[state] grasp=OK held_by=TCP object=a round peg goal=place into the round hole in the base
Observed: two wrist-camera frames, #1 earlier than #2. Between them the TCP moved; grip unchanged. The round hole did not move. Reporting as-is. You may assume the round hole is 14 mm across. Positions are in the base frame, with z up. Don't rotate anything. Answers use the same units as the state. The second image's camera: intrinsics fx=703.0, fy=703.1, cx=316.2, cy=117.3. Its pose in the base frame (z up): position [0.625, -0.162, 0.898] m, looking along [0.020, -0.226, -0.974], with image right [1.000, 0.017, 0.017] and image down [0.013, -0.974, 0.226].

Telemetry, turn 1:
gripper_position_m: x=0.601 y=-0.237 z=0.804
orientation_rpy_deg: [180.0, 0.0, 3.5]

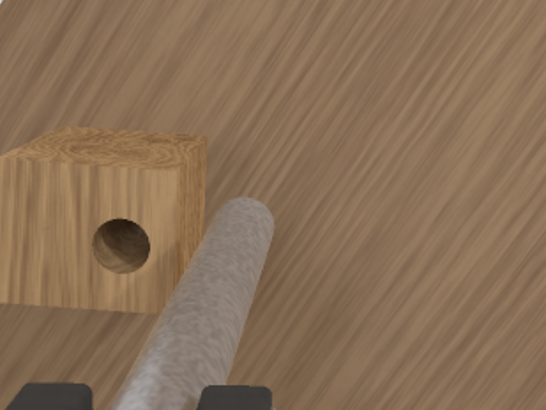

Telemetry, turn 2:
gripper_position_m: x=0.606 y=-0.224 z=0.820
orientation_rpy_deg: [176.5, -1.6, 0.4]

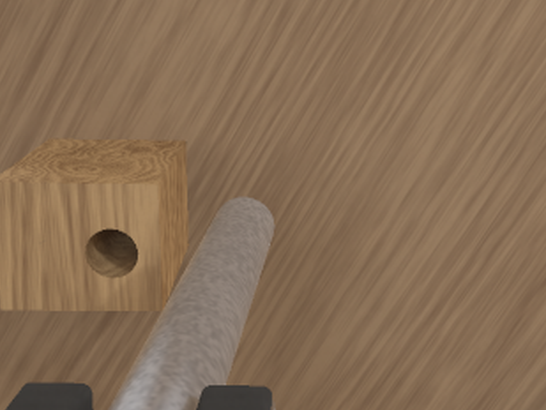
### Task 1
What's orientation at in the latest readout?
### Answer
[176.5, -1.6, 0.4]

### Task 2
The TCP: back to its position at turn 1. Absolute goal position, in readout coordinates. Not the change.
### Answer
x=0.601 y=-0.237 z=0.804

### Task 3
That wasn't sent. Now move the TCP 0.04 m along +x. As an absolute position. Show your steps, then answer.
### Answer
Now at x=0.606 y=-0.224 z=0.820
Move by x=0.040 y=0.000 z=0.000
x: 0.606 + 0.040 = 0.646
y: -0.224 + 0.000 = -0.224
z: 0.820 + 0.000 = 0.820
Answer: x=0.646 y=-0.224 z=0.820
